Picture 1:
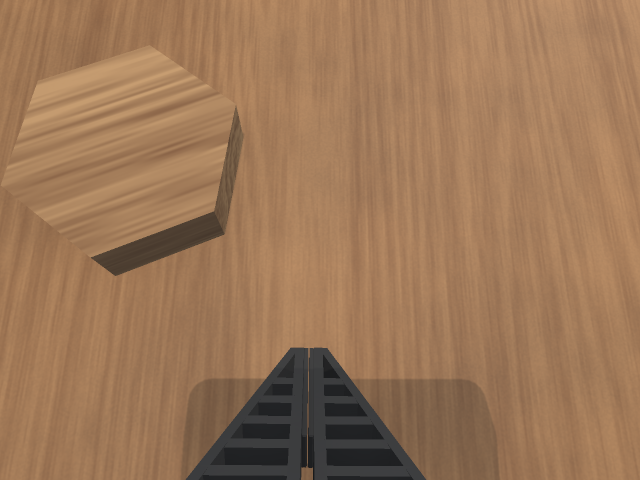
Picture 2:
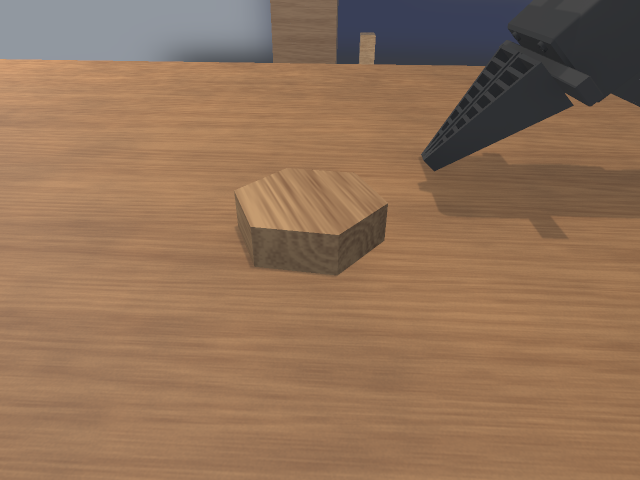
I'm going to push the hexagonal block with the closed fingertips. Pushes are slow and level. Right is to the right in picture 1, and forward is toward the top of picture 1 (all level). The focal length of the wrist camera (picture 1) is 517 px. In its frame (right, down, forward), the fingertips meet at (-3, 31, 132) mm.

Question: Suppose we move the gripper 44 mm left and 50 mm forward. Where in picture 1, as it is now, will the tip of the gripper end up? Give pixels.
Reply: (156, 183)

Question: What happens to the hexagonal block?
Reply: It slides along with almost no turn.
